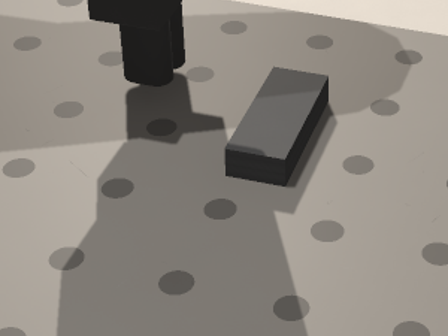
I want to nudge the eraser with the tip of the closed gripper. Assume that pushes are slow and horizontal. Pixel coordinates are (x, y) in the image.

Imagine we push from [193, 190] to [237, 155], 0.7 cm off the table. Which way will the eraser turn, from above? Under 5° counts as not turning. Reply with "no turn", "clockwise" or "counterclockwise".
no turn
